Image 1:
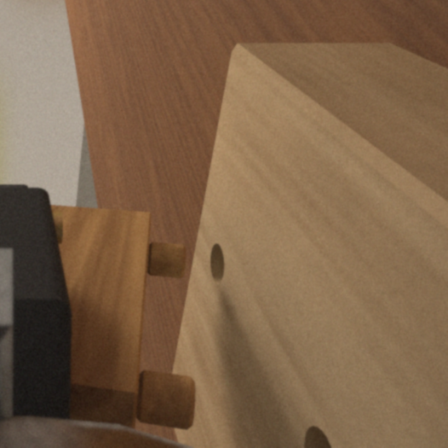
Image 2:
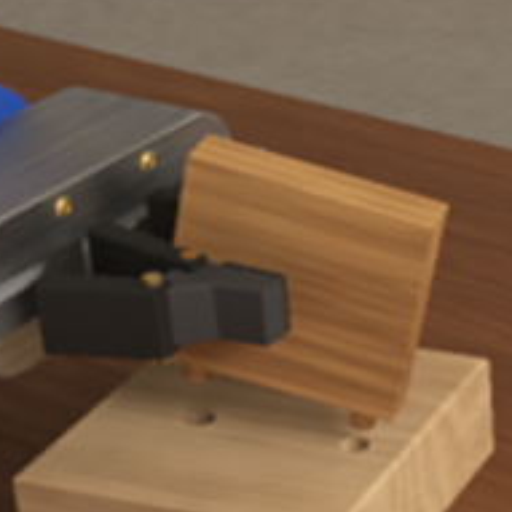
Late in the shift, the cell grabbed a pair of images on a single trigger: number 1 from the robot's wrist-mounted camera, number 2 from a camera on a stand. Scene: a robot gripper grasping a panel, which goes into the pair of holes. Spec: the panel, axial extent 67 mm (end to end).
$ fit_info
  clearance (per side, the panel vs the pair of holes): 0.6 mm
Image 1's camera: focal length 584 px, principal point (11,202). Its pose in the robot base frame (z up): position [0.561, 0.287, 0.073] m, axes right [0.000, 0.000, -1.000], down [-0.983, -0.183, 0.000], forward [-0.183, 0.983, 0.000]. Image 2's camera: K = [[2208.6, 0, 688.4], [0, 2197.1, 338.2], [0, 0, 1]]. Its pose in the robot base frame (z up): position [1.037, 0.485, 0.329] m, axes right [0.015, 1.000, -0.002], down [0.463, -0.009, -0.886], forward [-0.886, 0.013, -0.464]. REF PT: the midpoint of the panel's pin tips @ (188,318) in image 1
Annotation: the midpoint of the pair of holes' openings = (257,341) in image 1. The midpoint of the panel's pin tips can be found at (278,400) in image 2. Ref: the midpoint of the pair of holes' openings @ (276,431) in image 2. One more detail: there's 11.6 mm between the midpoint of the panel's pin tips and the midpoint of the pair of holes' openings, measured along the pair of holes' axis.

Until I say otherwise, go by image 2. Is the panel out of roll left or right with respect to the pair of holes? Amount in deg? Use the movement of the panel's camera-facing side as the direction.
Right, 9 degrees
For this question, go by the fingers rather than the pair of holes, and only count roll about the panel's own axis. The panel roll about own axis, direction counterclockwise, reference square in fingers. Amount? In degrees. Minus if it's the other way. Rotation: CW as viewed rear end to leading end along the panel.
17
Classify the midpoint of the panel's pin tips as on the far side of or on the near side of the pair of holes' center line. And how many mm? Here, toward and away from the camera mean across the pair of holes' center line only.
Near side, 3.7 mm
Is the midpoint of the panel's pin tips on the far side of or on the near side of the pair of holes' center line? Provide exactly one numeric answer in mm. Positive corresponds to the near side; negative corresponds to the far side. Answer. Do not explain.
3.7
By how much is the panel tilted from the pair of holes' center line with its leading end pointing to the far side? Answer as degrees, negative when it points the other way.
5
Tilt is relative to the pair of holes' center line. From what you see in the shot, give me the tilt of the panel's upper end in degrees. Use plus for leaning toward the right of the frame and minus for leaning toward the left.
13°
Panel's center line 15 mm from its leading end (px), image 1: (101,308)
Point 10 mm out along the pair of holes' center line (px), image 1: (199,341)
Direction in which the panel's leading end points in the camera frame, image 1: [0.97, 0.08, -0.23]
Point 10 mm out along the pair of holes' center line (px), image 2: (273,399)
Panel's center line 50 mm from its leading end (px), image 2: (308,237)
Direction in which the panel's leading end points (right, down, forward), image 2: [-0.24, 0.85, 0.47]
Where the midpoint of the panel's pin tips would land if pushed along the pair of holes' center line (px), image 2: (282,438)
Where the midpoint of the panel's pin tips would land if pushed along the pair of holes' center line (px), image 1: (254,318)
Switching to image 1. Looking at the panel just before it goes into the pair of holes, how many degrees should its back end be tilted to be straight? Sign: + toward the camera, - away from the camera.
+12°
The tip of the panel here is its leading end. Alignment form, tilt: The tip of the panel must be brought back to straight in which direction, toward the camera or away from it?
The tip must be brought back 12° away from the camera.
